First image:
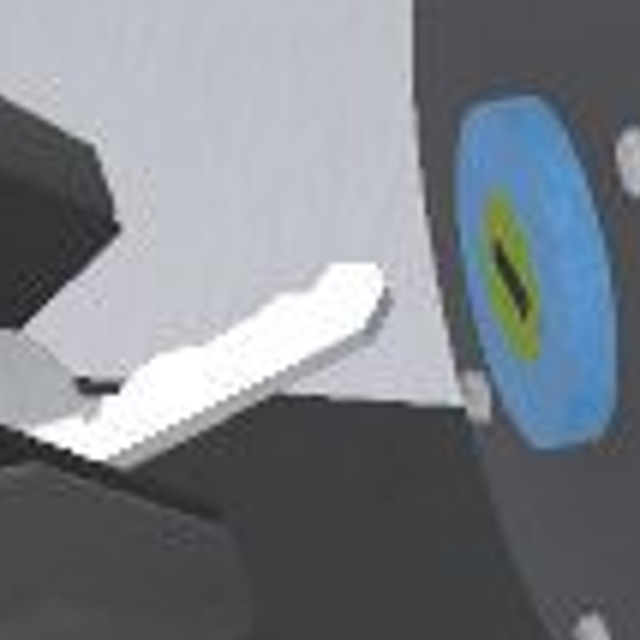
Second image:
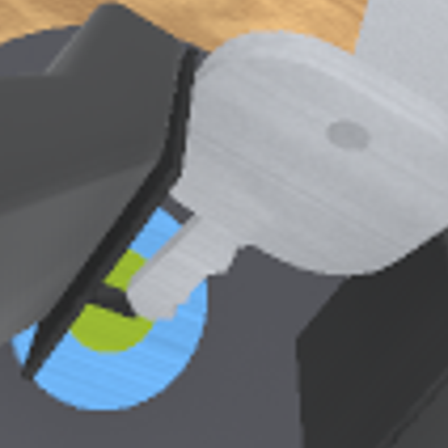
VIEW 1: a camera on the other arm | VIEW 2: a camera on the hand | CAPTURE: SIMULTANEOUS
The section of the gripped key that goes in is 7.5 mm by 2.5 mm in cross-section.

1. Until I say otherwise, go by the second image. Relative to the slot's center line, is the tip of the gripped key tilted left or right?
left

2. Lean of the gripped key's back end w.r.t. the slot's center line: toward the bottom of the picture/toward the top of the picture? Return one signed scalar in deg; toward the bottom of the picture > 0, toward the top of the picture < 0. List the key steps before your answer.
Tip at [145, 307]
50 mm back along its center line: [364, 110]
If it were straight, that would be at [327, 311]
The difference has a component of 207.0 px toward the top of the picture
At about 12.25 px/mm, that's 207.0 / 12.25 = 16.9 mm
Its back end leans asin(16.9 / 50) = 20° that way, so its tip points toward the bottom of the picture
Answer: -20

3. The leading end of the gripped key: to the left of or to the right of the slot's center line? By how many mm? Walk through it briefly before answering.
Tip at [145, 307], slot at [112, 298]
Gap along the axis ≈ 9.6 mm
Pushed straight in, it lands at [125, 306]
Its miss has a component of 13.3 px right
Scale that way ≈ 7.29 px/mm
Offset = 13.3 / 7.29 = 1.8 mm
Answer: right, 1.8 mm
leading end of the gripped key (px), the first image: [385, 283]
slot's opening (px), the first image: [511, 279]
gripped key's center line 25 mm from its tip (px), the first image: [100, 427]
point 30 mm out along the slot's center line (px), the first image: [137, 357]
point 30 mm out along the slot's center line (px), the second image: [184, 298]
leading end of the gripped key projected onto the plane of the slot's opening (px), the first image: [502, 259]

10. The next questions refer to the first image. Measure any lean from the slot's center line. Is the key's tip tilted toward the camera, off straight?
Yes.

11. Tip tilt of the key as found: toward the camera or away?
As found, the tip is tilted 15° toward the camera.
